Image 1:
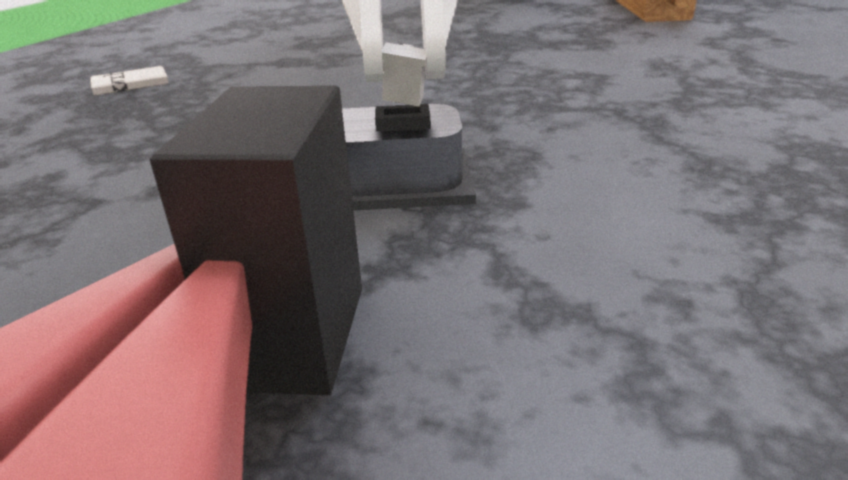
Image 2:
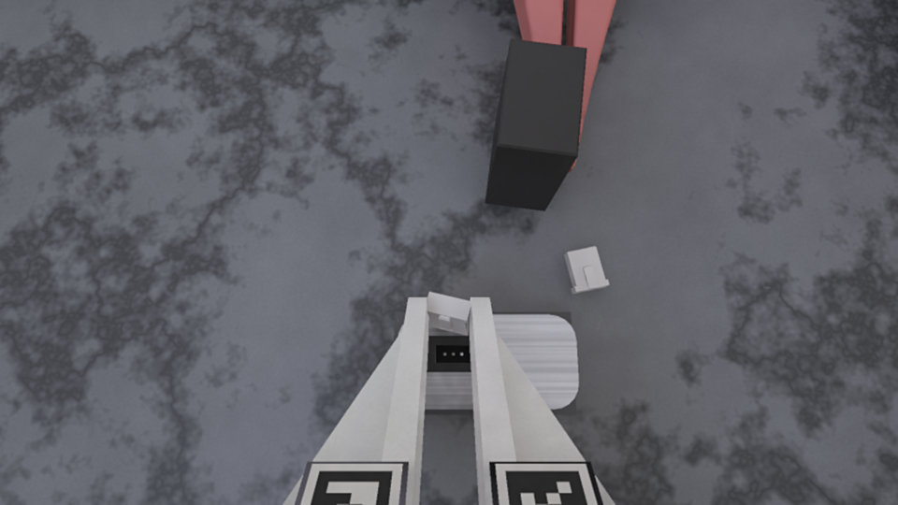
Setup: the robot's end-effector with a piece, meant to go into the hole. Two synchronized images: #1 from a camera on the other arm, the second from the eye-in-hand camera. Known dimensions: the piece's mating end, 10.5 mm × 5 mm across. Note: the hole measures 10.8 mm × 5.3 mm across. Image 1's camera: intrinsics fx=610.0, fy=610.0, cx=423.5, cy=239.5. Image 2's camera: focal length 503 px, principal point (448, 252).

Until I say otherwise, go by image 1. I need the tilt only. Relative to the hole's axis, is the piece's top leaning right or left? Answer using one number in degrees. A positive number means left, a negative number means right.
-5
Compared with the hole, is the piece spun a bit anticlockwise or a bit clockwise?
clockwise
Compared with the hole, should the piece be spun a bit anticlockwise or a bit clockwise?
anticlockwise
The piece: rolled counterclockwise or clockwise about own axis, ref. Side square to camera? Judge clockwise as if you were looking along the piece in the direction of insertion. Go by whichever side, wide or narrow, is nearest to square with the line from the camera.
Clockwise
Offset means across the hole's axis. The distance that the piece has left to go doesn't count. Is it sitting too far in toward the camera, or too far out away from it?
Too far in toward the camera
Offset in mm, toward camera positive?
8.5 mm
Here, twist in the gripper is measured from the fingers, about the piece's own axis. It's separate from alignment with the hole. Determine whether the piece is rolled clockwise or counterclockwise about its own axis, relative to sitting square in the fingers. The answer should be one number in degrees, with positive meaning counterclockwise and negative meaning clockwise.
-16
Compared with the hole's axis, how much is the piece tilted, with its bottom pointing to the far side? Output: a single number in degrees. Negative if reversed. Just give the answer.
14
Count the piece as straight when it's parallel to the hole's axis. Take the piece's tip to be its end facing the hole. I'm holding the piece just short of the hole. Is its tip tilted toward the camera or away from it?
Away from the camera.
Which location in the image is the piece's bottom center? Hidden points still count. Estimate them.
(402, 99)
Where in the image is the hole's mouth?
(402, 110)
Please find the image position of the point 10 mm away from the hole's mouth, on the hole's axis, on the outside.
(400, 77)
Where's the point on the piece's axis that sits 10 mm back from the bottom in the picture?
(404, 66)
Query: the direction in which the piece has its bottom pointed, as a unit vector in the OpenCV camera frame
[-0.07, 0.71, 0.71]
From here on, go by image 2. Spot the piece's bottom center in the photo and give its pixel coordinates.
(452, 323)
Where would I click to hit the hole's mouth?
(453, 353)
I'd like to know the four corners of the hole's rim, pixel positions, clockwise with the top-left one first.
(435, 344), (471, 344), (471, 362), (435, 362)
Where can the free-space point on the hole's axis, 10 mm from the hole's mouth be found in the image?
(453, 352)
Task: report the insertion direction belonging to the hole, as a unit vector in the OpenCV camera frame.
[0.00, 0.23, 0.97]
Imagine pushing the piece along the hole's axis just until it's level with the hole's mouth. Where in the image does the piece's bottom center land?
(452, 325)
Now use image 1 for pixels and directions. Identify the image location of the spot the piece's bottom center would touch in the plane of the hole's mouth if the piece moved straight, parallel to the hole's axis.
(404, 121)
